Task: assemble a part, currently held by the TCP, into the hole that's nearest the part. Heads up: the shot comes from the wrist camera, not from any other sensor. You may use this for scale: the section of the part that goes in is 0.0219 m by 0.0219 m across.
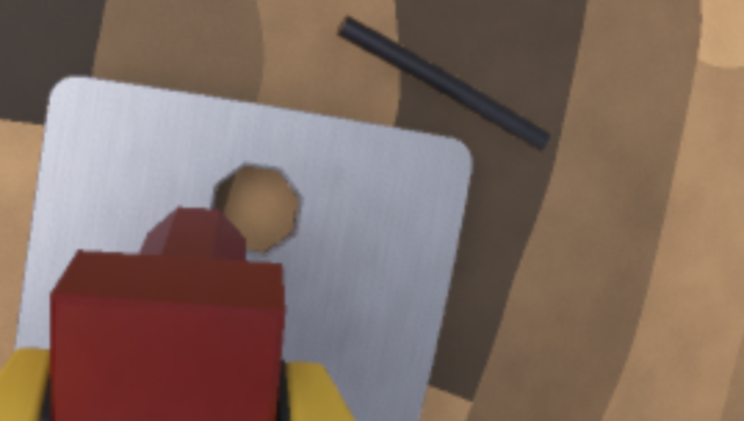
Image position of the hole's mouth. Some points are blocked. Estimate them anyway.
(256,210)

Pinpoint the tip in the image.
(195,256)

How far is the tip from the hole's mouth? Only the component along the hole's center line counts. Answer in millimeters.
Hard to tell when looking along the axis: probably 24 to 50 mm. A look from the side would settle it.

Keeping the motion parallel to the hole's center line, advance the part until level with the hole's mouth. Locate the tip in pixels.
(184,226)

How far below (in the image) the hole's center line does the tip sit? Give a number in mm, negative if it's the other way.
4.4

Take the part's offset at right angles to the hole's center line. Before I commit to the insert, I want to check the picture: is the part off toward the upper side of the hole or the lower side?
It's off toward the lower side in the picture.

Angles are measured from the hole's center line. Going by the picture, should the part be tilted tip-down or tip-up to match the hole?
tip-down

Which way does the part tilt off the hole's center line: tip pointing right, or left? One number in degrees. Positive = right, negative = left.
8

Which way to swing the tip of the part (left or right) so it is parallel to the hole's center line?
left
